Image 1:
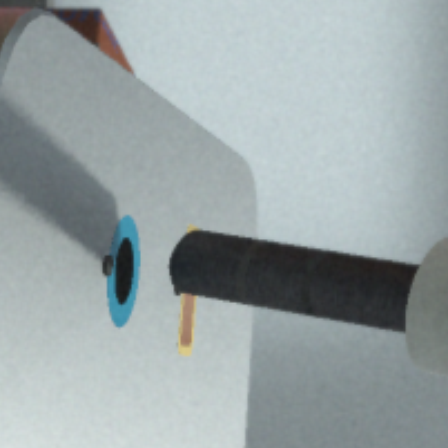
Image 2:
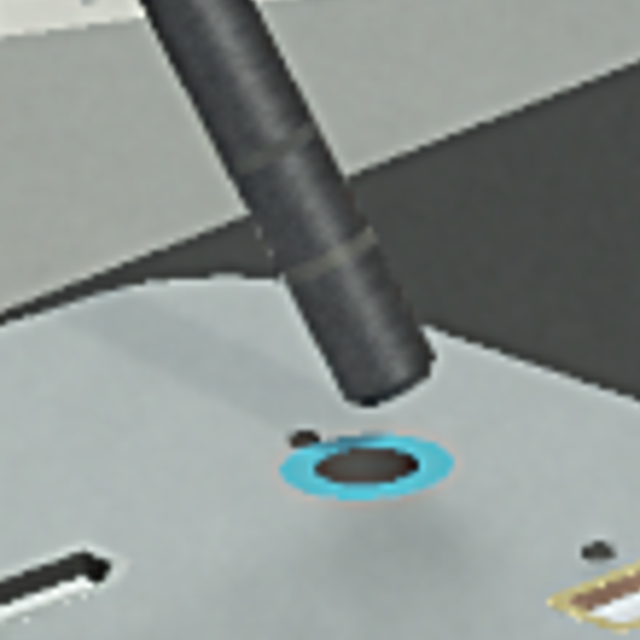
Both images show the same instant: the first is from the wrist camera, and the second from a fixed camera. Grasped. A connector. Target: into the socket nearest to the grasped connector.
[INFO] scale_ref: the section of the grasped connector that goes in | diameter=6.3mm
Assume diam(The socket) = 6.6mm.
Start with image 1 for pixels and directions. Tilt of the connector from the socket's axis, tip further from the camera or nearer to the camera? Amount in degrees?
further, 25°

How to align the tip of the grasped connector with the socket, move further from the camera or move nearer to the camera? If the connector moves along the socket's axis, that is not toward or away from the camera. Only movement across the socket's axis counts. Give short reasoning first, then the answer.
Image 1: tip at (184, 260), socket at (123, 270)
Image 2: tip at (397, 391), socket at (367, 466)
Let g be the gap along the axis, d the offset away from image 1's camera, and s the offset downward in image 1
s ≈ -0.9 mm
In image 1 it looks 5.6 mm out along the axis: 0.96 g + 0.27 d = 5.6
In image 2 it looks 2.1 mm across the axis (right is positive): 0.71 d - 0.71 s = 2.1
Solving: g = 5.3 mm, d = 2.1 mm
So: nearer

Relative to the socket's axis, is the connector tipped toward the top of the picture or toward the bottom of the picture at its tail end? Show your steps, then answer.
Tip at (184, 260)
20 mm back along its center line: (351, 288)
If it were straight, that would be at (384, 254)
The difference has a component of 32.5 px toward the bottom of the picture
At about 10.36 px/mm, that's 32.5 / 10.36 = 3.1 mm
Its tail end leans asin(3.1 / 20) = 9° that way, so its tip points toward the top of the picture
So: down

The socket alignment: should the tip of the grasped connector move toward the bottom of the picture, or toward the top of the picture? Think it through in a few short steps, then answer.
Tip at (184, 260), socket at (123, 270)
Gap along the axis ≈ 5.2 mm
Pushed straight in, it lands at (130, 261)
Its miss has a component of 9.2 px toward the top of the picture
Scale that way ≈ 10.33 px/mm
Offset = 9.2 / 10.33 = 0.9 mm
So: down
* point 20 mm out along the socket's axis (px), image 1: (329, 265)
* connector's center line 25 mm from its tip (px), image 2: (211, 31)
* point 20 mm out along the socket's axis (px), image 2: (350, 161)
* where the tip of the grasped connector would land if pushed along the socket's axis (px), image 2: (401, 470)

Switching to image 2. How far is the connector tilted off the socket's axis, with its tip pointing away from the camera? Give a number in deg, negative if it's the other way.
-12
